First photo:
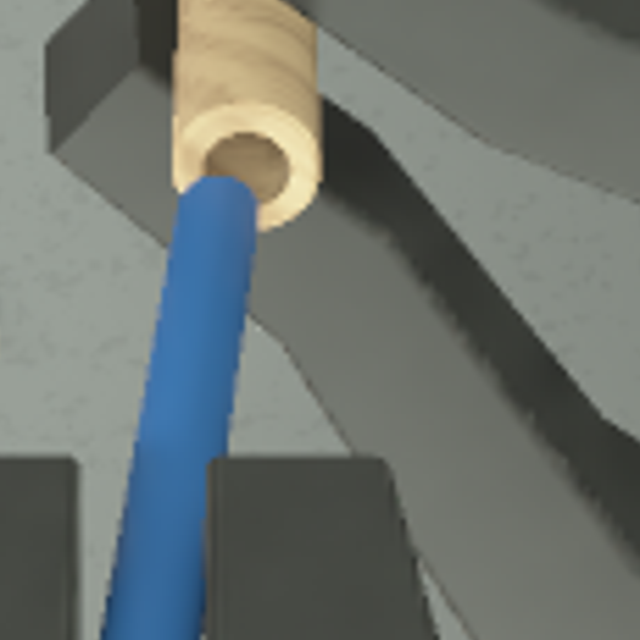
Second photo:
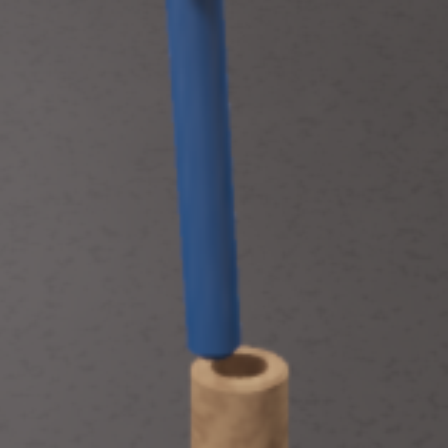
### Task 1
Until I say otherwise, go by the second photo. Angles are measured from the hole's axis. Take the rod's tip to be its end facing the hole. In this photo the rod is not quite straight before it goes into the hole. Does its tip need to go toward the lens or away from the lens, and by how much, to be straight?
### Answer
Away from the lens, 3°
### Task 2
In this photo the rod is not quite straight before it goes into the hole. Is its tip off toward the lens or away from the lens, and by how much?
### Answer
Toward the lens, 3°
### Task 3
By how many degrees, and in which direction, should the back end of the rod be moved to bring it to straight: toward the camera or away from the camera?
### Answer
3°, toward the camera
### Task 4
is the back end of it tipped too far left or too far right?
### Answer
left
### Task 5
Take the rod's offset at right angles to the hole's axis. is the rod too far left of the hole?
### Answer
yes
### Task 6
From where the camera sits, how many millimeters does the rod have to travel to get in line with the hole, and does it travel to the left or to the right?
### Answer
2.0 mm, to the right
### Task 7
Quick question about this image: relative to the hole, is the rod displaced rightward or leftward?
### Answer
It's displaced leftward.
